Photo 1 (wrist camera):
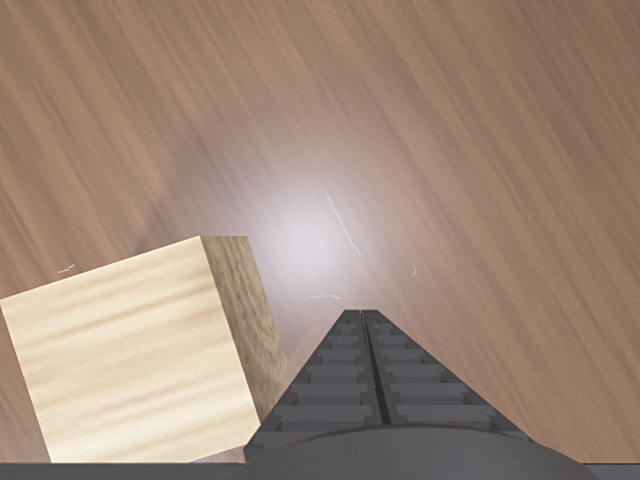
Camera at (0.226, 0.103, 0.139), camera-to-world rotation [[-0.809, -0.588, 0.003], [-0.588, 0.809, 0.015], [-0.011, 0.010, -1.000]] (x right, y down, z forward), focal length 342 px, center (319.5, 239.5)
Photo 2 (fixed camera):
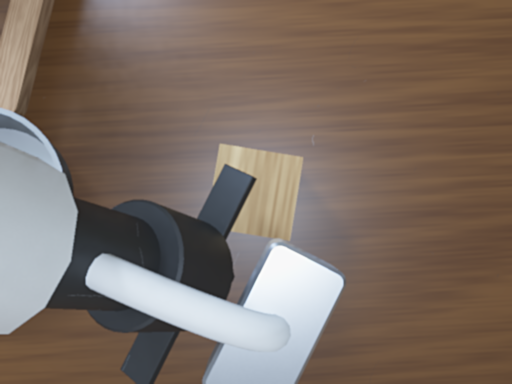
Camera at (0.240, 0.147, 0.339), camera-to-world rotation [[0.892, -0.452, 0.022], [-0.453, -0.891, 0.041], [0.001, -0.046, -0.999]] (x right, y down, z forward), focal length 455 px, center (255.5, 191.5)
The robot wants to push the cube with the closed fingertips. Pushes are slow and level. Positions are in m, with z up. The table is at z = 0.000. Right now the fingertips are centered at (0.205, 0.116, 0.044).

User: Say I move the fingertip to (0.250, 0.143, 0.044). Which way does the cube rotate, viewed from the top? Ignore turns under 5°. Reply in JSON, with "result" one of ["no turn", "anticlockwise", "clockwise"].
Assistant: {"result": "anticlockwise"}

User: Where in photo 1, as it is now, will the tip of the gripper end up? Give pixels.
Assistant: (170, 298)

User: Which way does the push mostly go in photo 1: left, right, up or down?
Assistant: left

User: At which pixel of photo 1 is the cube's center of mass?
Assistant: (176, 337)

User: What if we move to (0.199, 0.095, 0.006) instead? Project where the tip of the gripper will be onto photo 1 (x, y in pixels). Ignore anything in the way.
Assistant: (394, 259)

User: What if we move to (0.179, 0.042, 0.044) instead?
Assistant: (596, 155)
